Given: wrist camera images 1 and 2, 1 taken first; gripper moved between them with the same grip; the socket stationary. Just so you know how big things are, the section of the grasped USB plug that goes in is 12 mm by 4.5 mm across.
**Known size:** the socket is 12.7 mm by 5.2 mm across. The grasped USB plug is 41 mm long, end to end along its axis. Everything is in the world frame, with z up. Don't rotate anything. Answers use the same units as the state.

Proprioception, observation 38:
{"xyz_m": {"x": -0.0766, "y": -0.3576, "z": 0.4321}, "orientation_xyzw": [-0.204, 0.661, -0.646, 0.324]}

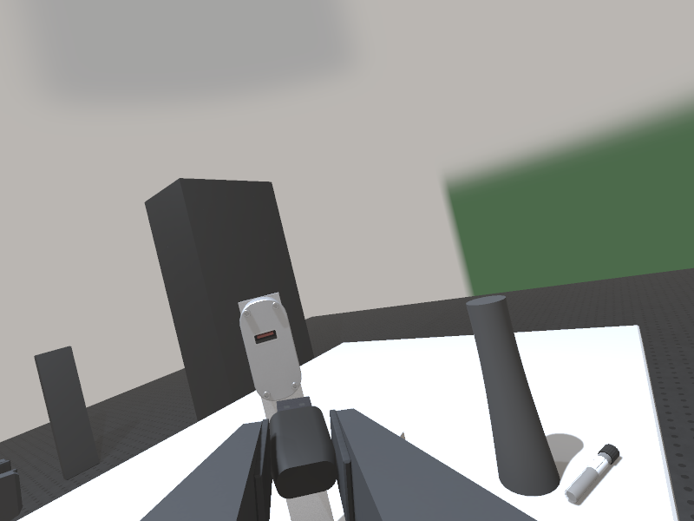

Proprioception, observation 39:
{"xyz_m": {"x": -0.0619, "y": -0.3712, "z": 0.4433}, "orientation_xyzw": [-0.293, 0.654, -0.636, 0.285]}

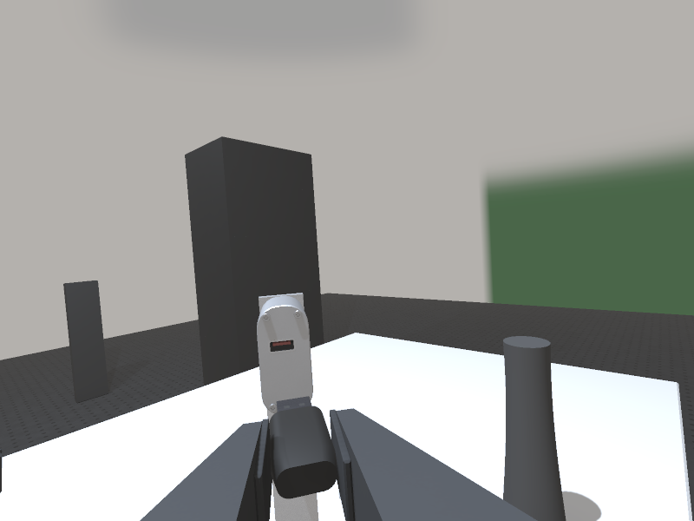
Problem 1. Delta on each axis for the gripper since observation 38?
{"x": 0.0147, "y": -0.0136, "z": 0.0112}
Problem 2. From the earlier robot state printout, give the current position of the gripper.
{"x": -0.0619, "y": -0.3712, "z": 0.4433}
